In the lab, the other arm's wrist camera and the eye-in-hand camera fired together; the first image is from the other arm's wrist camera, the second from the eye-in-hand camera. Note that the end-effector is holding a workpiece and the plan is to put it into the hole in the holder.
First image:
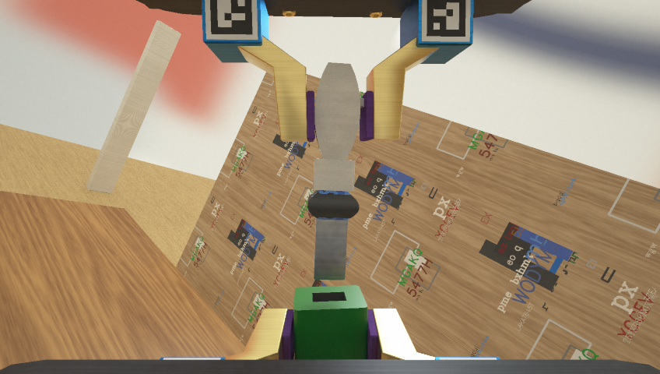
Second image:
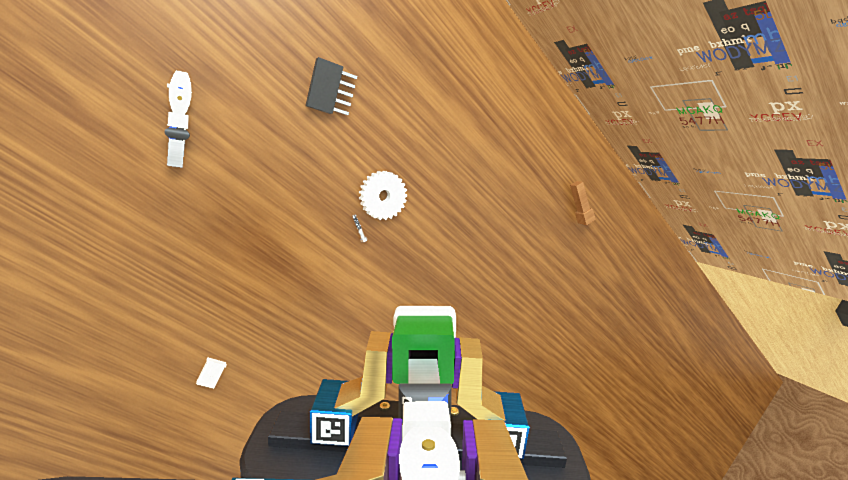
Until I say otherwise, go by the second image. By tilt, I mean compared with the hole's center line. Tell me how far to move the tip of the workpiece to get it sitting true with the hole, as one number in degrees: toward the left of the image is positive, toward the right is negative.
-3°
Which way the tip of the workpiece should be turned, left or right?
It should be turned to the right.
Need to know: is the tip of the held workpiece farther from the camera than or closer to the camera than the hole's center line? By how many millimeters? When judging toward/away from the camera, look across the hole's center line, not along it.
Closer, 0.2 mm
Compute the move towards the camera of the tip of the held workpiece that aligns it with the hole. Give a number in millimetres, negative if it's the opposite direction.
-0.2
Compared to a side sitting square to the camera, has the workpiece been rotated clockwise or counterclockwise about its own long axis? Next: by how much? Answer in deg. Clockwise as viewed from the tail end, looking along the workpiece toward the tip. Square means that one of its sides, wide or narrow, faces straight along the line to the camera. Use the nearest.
Clockwise, 4°
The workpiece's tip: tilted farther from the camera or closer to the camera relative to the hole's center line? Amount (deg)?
0°
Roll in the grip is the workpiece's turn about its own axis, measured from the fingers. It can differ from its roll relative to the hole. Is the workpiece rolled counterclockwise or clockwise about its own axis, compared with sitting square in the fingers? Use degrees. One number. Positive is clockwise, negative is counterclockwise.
0
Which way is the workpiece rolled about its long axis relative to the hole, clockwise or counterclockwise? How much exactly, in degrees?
Clockwise, 1°
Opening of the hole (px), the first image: x=328, y=296
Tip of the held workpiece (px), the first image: x=328, y=276
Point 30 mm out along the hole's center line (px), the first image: x=328, y=210
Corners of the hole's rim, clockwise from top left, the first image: x=312, y=293, x=344, y=291, x=346, y=300, x=312, y=301
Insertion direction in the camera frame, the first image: [0.01, 1.00, 0.08]
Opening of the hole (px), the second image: x=423, y=359
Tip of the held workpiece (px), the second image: x=422, y=367
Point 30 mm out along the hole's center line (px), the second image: x=420, y=400
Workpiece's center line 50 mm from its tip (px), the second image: x=428, y=456
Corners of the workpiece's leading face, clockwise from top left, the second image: x=409, y=359, x=436, y=359, x=436, y=375, x=409, y=375
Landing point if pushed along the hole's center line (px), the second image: x=423, y=359
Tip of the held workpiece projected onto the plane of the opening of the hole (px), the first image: x=328, y=296
